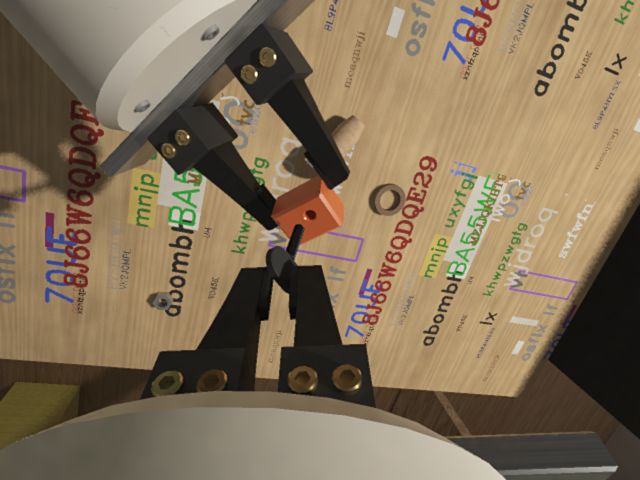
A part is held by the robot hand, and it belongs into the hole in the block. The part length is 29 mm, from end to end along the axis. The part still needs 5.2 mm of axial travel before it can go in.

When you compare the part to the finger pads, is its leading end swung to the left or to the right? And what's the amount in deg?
Right, 9.9°

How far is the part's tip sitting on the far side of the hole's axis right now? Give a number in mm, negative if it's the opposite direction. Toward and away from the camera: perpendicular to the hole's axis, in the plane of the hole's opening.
2.8

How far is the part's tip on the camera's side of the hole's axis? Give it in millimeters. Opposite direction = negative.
-2.8

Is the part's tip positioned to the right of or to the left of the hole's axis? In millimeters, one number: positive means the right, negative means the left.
-3.1

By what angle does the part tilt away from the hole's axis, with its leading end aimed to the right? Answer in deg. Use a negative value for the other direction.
4.8

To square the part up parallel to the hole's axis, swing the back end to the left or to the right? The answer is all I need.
Right

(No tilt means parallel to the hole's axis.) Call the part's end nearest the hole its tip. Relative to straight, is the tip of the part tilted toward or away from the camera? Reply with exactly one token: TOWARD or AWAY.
TOWARD

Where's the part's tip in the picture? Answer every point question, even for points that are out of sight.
(299, 227)

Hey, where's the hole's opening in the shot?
(310, 215)

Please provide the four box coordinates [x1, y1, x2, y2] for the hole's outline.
[304, 210, 315, 220]

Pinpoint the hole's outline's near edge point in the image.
(310, 210)

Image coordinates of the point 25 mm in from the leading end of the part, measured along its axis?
(283, 273)

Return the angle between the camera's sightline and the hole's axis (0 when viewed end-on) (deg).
33.0°

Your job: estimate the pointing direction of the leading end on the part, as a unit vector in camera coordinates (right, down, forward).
[0.15, -0.60, 0.79]

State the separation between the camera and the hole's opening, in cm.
13.3 cm

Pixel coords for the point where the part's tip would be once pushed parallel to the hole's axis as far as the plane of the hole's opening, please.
(300, 220)

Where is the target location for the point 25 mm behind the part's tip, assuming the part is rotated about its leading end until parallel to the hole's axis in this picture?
(290, 273)
